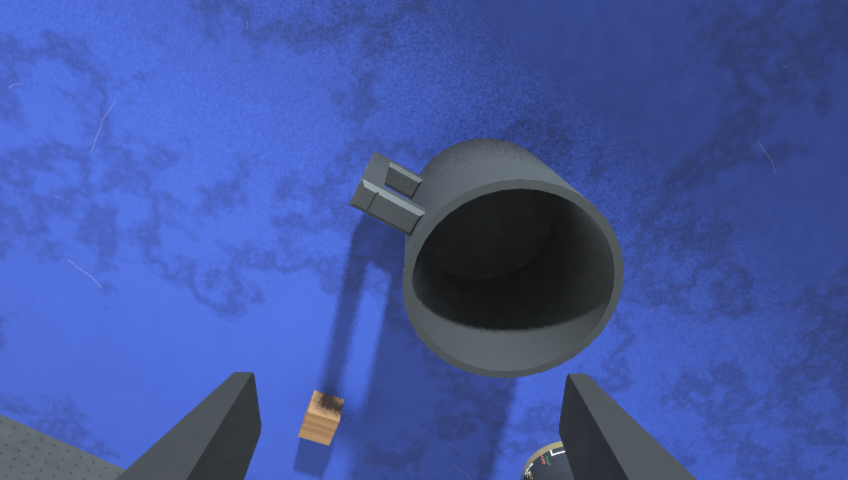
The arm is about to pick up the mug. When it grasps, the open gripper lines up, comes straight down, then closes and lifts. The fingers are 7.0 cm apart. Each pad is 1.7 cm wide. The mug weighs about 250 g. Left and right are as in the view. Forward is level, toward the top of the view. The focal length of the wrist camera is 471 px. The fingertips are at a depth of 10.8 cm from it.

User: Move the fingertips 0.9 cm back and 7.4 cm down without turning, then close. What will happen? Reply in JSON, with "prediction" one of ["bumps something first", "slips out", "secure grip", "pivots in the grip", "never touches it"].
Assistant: {"prediction": "never touches it"}

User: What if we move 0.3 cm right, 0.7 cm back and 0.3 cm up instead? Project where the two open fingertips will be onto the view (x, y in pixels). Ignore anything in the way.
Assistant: (273, 433) and (577, 434)

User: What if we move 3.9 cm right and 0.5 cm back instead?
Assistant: (429, 414) and (726, 415)

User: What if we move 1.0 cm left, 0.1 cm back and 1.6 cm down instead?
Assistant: (238, 362) and (505, 364)

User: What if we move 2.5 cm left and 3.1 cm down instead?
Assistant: (205, 329) and (448, 330)

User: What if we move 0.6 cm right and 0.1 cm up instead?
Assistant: (282, 402) and (588, 403)

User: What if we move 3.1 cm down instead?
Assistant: (291, 328) and (532, 329)

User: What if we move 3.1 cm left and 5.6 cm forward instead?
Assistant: (50, 159) and (429, 164)

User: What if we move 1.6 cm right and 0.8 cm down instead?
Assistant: (332, 378) and (616, 379)
